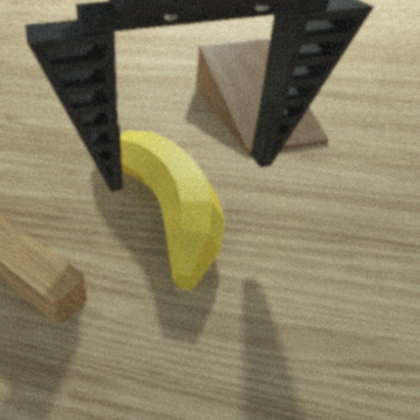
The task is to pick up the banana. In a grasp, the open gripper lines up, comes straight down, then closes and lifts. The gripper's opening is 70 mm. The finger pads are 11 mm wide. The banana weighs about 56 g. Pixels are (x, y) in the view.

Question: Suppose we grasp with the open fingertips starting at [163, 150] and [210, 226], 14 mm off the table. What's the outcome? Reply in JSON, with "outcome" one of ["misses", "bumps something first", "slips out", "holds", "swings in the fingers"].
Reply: {"outcome": "bumps something first"}
